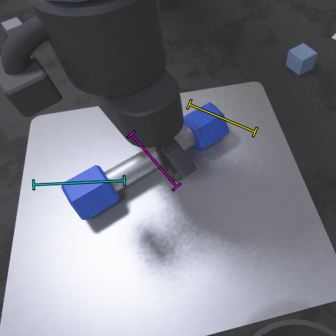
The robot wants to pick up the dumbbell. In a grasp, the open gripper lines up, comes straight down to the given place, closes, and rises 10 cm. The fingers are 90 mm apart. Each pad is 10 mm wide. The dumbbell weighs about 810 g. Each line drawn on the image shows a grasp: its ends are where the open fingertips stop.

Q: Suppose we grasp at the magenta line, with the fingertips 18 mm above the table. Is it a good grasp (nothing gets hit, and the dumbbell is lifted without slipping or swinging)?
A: Yes.
